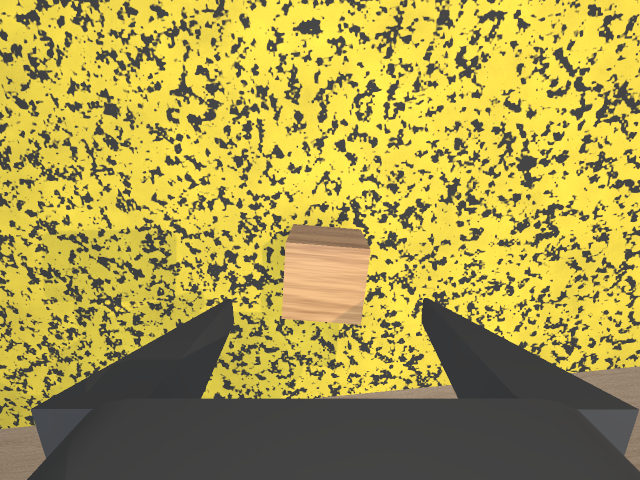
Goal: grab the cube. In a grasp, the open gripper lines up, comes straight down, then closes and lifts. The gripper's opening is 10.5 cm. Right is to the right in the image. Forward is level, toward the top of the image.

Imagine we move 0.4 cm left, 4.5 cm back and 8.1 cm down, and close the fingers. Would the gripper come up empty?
Yes
